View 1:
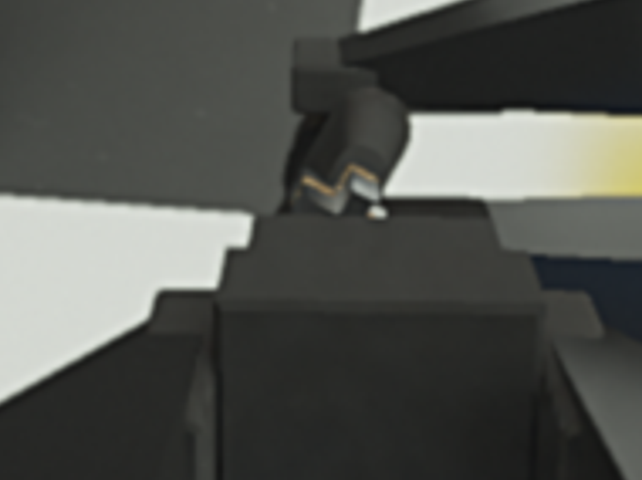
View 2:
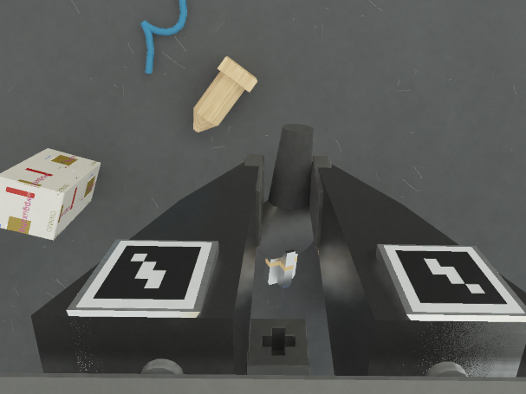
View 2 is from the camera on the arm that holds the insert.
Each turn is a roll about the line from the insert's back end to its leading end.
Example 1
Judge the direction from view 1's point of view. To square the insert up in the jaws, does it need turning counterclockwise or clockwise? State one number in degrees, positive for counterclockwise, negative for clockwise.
28.7

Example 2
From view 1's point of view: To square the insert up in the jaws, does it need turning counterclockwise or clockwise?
Counterclockwise

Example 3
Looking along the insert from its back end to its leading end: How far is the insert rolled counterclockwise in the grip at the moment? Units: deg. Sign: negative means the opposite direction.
28.7
